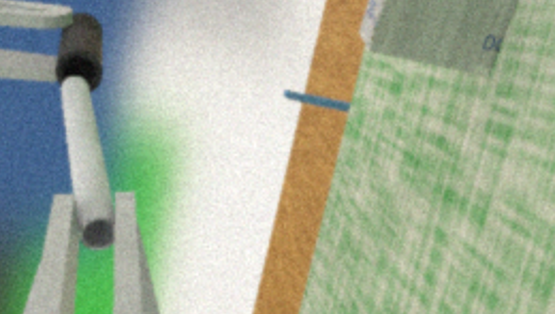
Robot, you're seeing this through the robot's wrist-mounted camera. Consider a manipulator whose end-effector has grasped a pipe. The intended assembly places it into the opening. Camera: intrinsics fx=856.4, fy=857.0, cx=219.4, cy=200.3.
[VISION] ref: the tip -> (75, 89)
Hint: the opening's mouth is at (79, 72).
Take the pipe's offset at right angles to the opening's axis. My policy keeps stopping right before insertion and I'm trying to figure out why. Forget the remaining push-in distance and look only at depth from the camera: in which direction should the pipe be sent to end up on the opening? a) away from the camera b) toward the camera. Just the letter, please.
b
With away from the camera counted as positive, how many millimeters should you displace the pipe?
-5 mm
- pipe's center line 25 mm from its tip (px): (80, 121)
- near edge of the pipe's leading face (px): (76, 76)
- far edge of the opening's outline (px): (77, 88)
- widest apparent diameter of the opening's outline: 34 px
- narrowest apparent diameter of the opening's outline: 32 px
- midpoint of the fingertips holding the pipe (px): (97, 212)
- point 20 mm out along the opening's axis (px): (77, 96)
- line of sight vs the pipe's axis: 19°
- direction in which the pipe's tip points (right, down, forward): [-0.20, -0.44, 0.87]
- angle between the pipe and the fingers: 6°
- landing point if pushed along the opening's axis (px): (75, 88)
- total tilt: 5°
